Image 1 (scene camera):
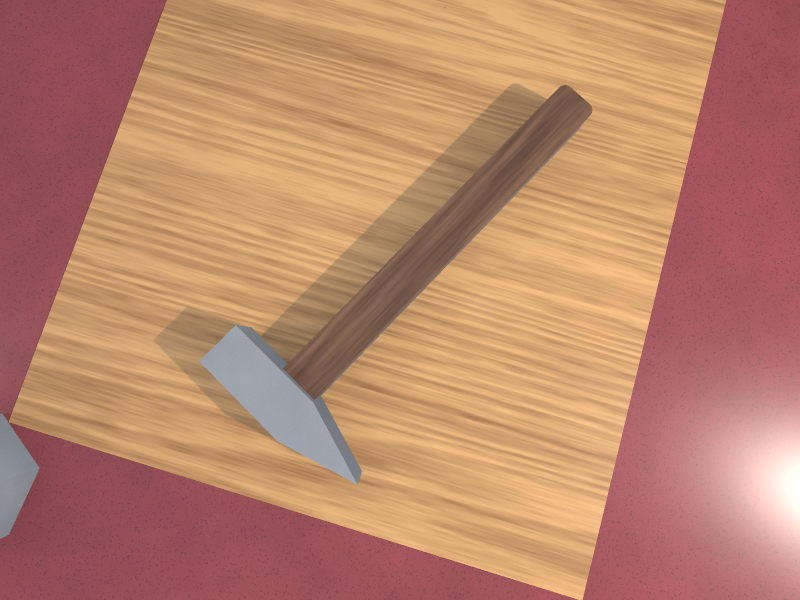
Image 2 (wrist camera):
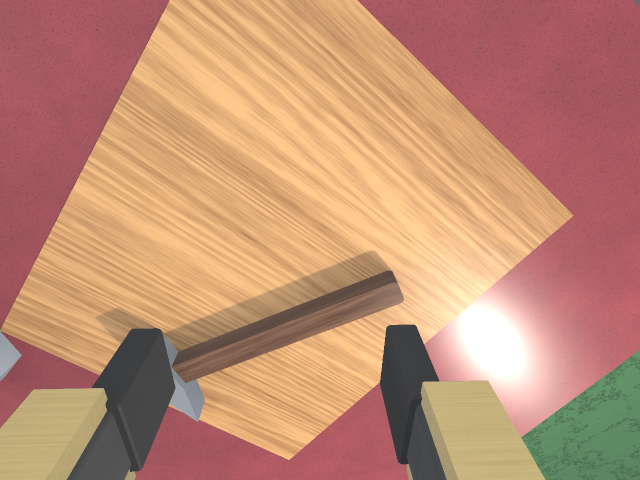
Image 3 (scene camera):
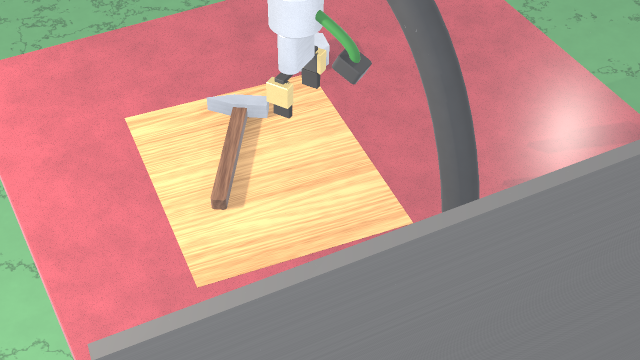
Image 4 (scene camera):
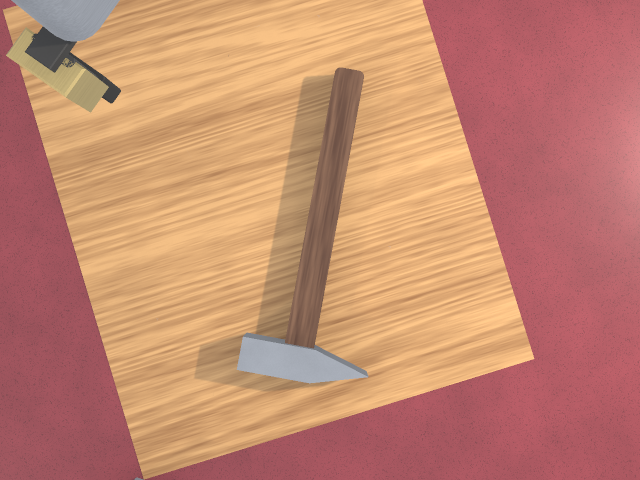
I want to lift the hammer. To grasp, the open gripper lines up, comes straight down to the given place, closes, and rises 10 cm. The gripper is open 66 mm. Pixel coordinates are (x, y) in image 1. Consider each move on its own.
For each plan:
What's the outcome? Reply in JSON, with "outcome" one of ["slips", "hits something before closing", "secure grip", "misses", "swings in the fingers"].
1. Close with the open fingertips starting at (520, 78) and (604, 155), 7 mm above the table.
{"outcome": "swings in the fingers"}
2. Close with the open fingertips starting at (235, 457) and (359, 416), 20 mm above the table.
{"outcome": "secure grip"}
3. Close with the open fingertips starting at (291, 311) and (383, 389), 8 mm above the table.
{"outcome": "secure grip"}
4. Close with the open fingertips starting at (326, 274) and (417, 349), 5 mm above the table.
{"outcome": "secure grip"}
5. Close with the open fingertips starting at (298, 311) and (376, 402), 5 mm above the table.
{"outcome": "secure grip"}
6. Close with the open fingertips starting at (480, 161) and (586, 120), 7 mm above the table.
{"outcome": "hits something before closing"}
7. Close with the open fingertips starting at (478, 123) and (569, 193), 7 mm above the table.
{"outcome": "swings in the fingers"}
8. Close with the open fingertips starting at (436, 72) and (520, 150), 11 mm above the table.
{"outcome": "hits something before closing"}
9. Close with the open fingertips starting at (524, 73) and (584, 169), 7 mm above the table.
{"outcome": "swings in the fingers"}
